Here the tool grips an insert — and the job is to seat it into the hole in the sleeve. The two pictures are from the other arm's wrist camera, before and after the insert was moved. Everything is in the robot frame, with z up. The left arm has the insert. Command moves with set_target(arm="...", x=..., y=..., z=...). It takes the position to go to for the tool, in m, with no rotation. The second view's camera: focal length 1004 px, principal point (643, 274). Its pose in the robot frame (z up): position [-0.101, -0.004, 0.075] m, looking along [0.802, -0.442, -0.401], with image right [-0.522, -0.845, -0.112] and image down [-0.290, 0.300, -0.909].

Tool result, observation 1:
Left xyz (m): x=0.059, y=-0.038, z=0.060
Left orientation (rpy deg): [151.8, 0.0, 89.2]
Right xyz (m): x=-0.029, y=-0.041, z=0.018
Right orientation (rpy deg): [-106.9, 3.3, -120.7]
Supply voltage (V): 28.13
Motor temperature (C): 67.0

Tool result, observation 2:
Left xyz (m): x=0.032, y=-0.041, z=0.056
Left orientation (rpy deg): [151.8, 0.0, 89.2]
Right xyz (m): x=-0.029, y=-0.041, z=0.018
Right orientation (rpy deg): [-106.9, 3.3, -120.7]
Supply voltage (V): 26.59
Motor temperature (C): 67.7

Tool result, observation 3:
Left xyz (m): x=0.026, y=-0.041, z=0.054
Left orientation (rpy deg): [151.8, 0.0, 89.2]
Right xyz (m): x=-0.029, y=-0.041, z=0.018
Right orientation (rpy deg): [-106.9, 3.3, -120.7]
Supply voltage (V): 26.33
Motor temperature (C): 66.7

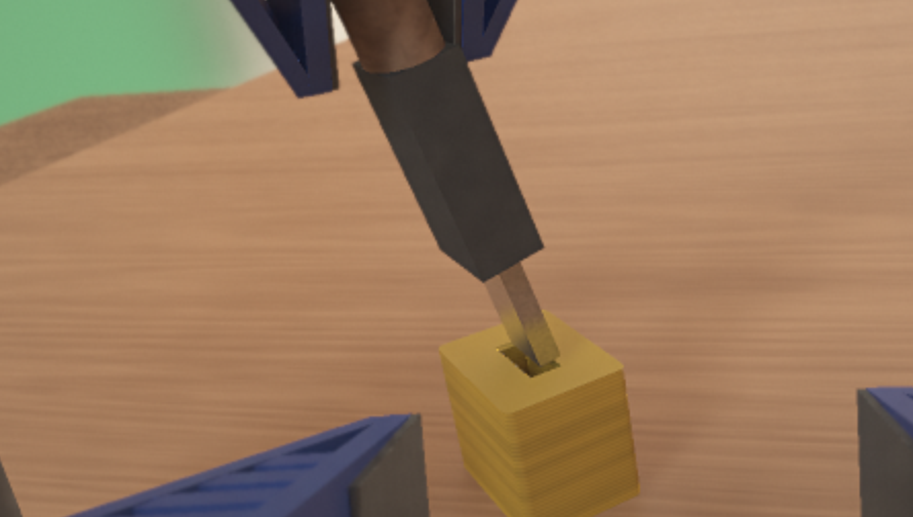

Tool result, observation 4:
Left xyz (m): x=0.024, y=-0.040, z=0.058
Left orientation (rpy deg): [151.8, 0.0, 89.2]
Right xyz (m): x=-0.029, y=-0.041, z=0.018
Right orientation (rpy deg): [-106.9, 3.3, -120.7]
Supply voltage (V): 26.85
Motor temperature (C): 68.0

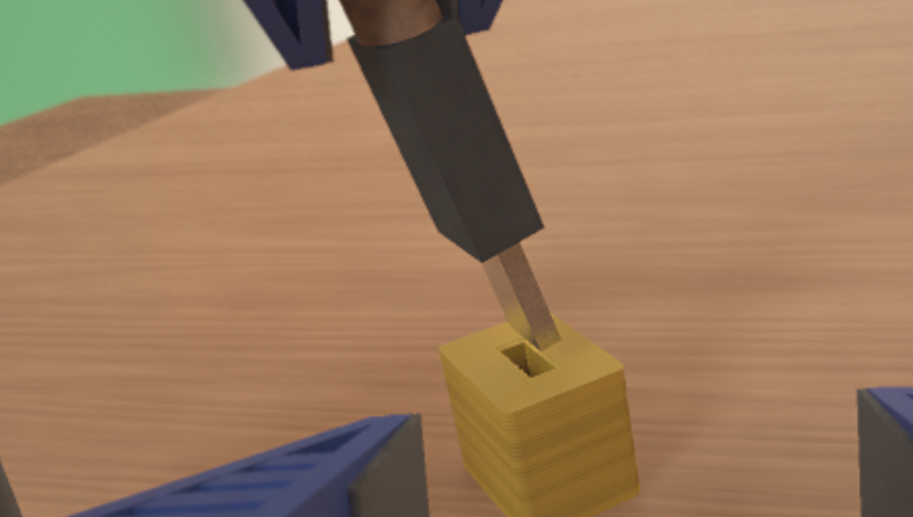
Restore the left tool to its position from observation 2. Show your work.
Now at x=0.024, y=-0.040, z=0.058
Move by x=0.008, y=-0.001, z=-0.002
x: 0.024 + 0.008 = 0.032
y: -0.040 - 0.001 = -0.041
z: 0.058 - 0.002 = 0.056
Final answer: set_target(arm="left", x=0.032, y=-0.041, z=0.056)
